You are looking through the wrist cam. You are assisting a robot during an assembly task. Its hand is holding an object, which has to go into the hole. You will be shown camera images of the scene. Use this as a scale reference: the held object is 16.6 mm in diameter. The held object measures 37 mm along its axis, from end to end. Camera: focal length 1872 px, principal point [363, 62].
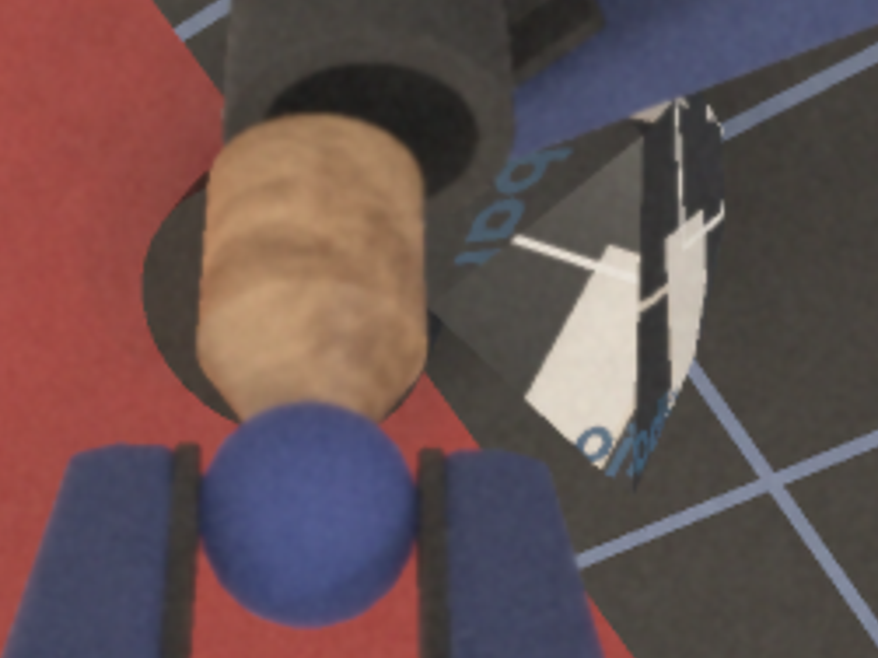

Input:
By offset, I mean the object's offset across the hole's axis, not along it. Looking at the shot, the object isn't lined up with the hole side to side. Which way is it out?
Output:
Left
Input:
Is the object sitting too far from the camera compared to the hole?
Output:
Yes
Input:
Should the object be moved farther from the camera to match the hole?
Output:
No
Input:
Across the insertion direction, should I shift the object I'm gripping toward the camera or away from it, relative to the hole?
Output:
I should shift it toward the camera.
